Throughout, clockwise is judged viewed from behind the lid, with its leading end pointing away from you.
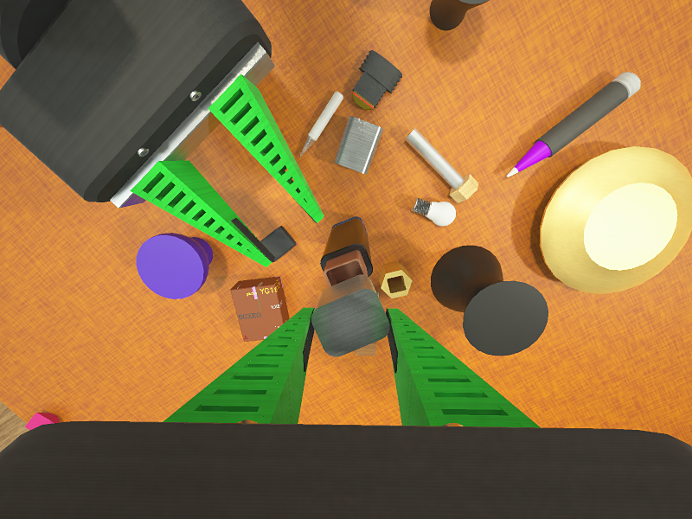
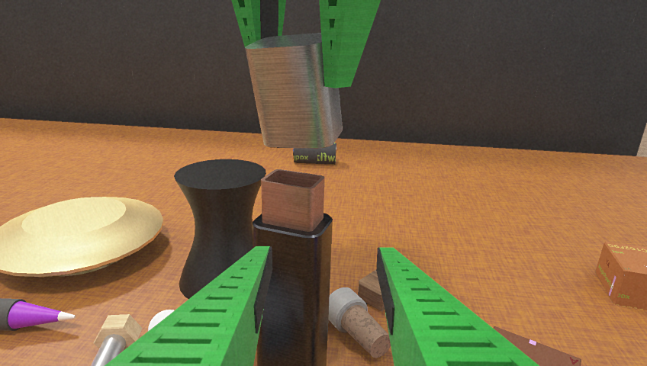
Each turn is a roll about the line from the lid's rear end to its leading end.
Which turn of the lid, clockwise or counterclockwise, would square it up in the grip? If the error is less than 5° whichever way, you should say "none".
clockwise
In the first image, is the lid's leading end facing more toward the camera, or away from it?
away
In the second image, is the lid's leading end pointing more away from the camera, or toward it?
away
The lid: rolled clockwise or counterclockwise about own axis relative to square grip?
counterclockwise
